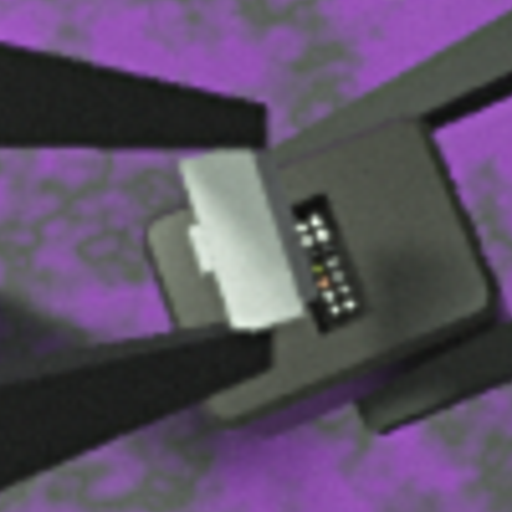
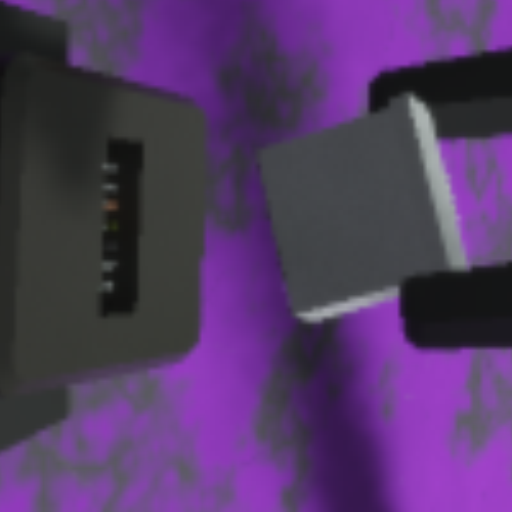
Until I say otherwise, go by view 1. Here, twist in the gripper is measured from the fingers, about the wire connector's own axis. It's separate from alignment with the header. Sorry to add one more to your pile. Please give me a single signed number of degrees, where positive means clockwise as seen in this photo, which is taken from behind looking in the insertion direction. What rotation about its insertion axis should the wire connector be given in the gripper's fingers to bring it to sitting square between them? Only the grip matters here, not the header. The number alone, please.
16
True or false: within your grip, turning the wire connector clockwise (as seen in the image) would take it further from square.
False
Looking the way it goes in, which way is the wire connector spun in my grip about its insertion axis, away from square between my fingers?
Counterclockwise
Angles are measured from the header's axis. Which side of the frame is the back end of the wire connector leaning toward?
Right
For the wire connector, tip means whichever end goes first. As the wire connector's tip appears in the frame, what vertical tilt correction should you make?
Tip tilted down
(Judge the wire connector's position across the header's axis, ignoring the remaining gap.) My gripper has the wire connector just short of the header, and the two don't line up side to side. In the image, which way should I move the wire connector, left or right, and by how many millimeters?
Right, 2.2 mm
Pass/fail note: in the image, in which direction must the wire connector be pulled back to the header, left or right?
Right
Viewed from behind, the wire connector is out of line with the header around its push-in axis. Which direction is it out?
Clockwise
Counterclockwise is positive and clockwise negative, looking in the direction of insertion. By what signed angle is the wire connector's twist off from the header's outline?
-6°
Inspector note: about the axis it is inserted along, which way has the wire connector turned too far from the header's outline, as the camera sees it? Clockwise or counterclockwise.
clockwise
